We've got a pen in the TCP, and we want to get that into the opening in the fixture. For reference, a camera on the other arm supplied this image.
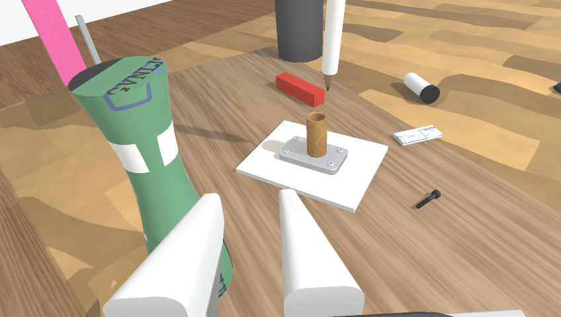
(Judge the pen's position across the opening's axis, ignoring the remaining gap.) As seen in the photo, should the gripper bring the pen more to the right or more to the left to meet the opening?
It should bring it more to the left.
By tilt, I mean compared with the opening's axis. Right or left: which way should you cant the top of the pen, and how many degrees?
Left, 3 degrees
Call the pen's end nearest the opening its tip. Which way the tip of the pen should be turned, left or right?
It should be turned to the right.
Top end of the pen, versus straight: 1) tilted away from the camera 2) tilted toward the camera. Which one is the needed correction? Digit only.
1
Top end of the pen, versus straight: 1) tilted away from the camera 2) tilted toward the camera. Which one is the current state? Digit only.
2
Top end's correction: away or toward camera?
away
